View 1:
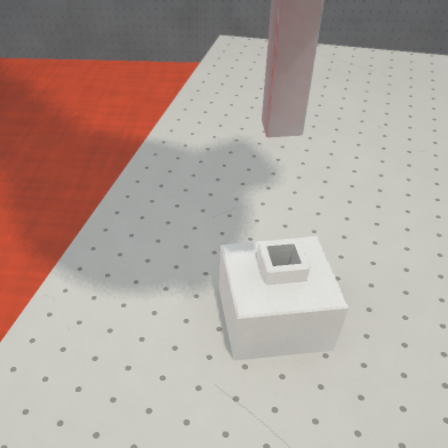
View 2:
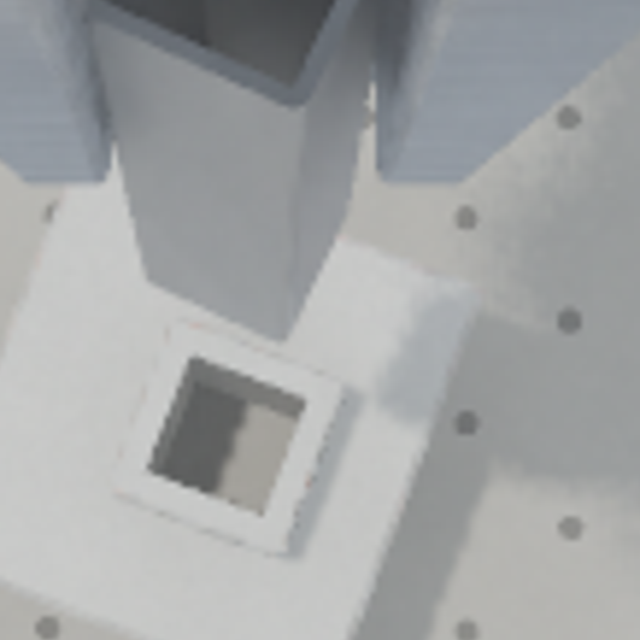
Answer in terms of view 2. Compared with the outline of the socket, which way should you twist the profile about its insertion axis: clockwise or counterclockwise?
Twist it counterclockwise.
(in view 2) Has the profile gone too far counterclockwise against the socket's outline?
No
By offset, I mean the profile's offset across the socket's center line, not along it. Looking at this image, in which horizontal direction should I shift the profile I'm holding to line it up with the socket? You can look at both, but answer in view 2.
To the left.
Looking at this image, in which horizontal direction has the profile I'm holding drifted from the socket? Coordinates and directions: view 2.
To the right.
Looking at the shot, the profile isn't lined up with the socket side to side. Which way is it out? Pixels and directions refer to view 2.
Right
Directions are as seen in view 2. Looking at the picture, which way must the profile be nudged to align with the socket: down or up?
Down
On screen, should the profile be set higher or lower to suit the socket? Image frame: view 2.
lower
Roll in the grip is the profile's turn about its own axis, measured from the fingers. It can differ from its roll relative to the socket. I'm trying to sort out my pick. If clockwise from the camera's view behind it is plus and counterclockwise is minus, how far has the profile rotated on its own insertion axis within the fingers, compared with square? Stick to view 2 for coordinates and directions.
25.3°
